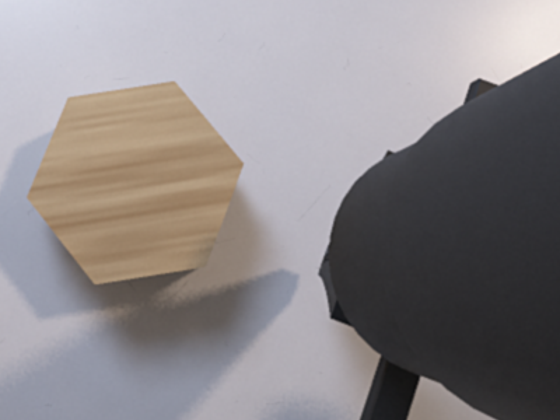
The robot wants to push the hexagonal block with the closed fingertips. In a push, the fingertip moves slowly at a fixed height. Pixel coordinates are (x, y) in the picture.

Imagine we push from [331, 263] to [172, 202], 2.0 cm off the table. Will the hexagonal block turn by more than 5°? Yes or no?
No

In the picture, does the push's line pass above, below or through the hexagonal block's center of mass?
Through it

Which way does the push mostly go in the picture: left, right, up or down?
left
